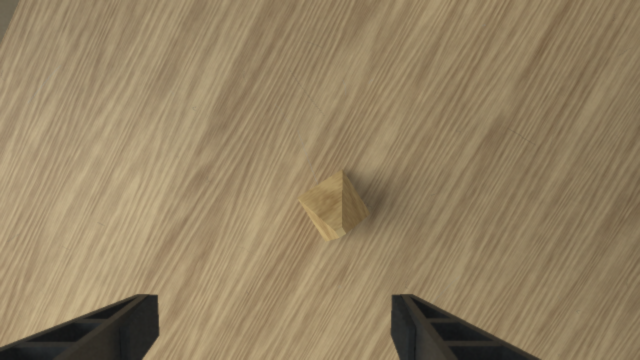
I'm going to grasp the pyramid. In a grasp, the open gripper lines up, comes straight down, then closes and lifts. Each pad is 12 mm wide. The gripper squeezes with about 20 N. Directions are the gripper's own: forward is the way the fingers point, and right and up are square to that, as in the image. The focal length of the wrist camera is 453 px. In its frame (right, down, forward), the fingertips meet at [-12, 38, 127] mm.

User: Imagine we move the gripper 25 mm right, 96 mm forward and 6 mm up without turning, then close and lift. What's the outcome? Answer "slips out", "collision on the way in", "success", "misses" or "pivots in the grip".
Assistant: success

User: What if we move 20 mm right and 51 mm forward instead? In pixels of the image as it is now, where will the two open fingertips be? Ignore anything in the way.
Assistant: [253, 259] and [418, 259]

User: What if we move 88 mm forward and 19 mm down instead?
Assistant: [222, 274] and [358, 274]

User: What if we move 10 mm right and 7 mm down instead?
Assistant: [194, 339] and [423, 338]

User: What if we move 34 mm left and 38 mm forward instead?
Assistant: [99, 269] and [279, 270]
